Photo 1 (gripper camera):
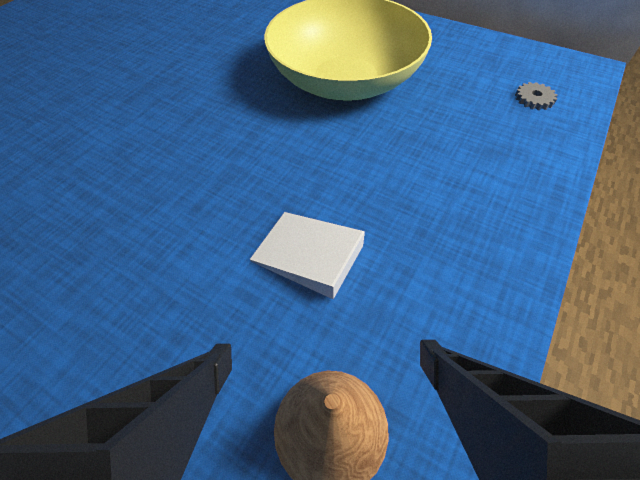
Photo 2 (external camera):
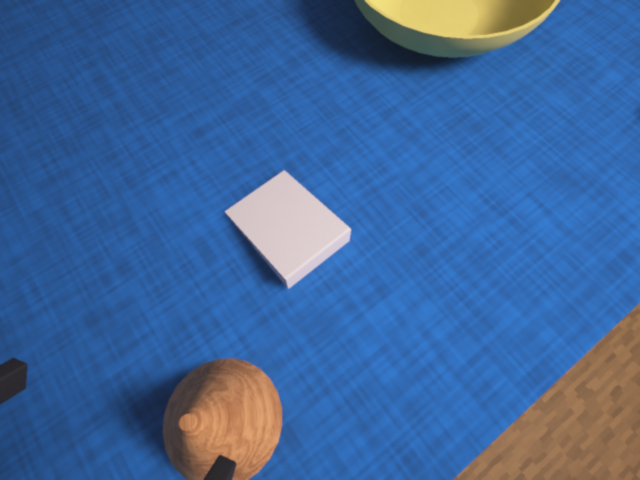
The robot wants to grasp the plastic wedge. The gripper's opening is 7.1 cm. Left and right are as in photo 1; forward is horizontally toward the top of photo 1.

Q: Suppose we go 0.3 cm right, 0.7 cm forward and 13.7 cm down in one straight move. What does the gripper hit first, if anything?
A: The cone
